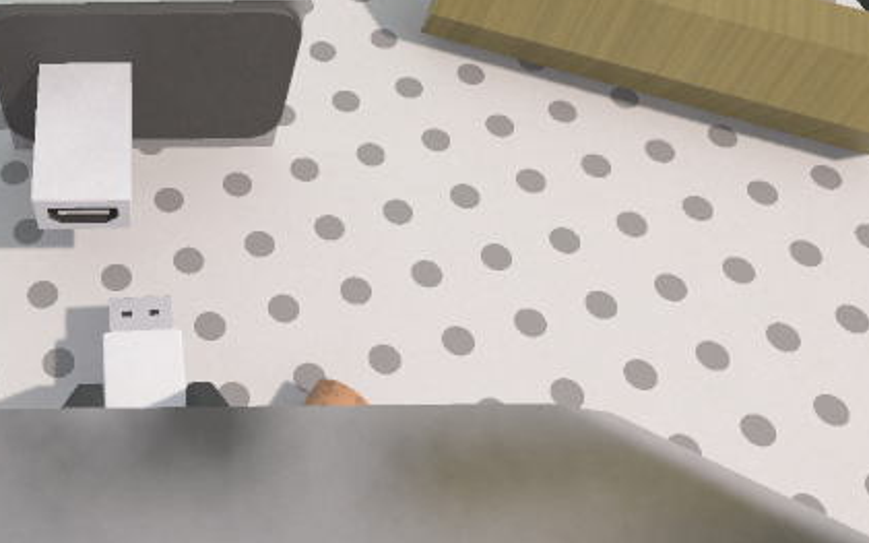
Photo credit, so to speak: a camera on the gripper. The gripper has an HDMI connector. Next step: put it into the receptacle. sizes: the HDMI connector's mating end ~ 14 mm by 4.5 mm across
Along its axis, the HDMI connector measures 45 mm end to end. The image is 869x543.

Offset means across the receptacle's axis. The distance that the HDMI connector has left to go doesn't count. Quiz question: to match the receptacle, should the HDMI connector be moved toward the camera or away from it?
Toward it
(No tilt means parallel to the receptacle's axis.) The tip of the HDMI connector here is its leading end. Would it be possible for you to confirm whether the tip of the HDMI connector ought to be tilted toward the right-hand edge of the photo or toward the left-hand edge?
It ought to be tilted toward the right-hand edge.
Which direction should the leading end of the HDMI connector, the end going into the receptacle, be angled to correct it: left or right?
right
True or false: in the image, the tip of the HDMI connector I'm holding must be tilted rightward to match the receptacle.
True
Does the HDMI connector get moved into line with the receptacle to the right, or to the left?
left
